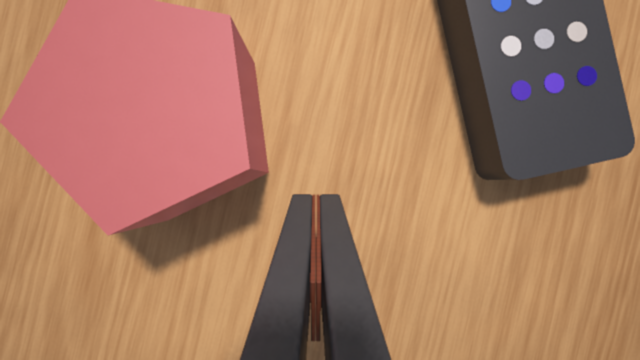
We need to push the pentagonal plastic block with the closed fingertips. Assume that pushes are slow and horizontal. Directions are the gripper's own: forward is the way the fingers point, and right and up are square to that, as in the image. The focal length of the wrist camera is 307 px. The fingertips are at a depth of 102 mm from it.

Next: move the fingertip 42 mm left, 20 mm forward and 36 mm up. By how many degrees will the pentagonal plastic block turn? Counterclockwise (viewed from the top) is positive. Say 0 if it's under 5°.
23
